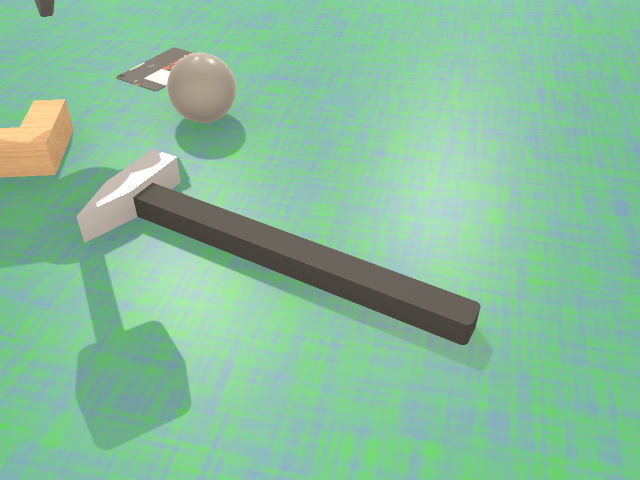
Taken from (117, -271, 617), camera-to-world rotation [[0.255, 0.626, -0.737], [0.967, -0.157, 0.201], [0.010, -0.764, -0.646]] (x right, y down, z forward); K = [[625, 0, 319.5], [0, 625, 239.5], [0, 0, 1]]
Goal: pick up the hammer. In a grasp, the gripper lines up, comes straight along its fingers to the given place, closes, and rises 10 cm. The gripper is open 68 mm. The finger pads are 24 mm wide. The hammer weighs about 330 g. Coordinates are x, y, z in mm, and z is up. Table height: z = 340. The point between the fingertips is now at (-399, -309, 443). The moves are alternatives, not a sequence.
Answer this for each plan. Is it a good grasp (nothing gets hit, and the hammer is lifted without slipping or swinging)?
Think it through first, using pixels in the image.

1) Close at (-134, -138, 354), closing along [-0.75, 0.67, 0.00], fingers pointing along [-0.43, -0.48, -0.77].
Open fingertips: (401, 313) and (440, 244)
Their height above the table: 14 mm
Way in: clear.
The fingers overlap it by 13 mm from their tips.
Width at the pads: 20 mm
Once gripped, the pads press on it head-on.
Weight: about 330 g
Center of mass: (156, 198)
That's more twist than the pads can resist.
Answer: No

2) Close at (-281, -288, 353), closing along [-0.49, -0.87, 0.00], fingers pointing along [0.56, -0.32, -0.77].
Open fingertips: (113, 171) and (198, 185)
Their height above the table: 13 mm
Way in: clear.
The fingers overlap it by 21 mm from their tips.
Width at the pads: 29 mm
Once gripped, the pads press on it head-on.
Weight: about 330 g
Center of mass: (156, 198)
The pads can hold that.
Answer: Yes

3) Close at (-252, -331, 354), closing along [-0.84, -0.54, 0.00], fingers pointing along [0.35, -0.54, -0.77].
Open fingertips: (68, 189) and (123, 231)
Their height above the table: 14 mm
Way in: clear.
The fingers overlap it by 22 mm from their tips.
Width at the pads: 23 mm
Once gripped, the pads press on it about 5° from head-on.
Weight: about 330 g
Center of mass: (156, 198)
The pads can hold that.
Answer: Yes

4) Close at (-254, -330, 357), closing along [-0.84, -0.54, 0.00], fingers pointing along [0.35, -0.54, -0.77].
Open fingertips: (68, 185) and (123, 226)
Their height above the table: 17 mm
Way in: clear.
The fingers overlap it by 18 mm from their tips.
Width at the pads: 22 mm
Once gripped, the pads press on it about 10° from head-on.
Weight: about 330 g
Center of mass: (156, 198)
The pads can hold that.
Answer: Yes
